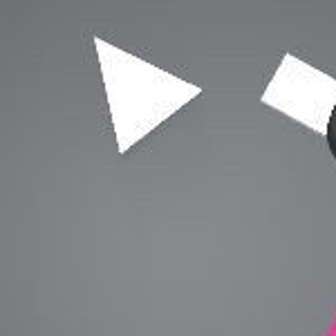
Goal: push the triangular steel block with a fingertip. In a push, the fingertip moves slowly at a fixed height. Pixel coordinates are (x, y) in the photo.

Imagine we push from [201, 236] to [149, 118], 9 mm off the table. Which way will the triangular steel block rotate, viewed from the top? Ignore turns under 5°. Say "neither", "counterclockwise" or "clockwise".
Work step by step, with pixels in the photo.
In the photo, it goes mostly up.
The center of mass is at [140, 99].
The push's line passes through the center of mass.
Pushing up, through the center of mass, slides it with almost no turn.
Answer: neither
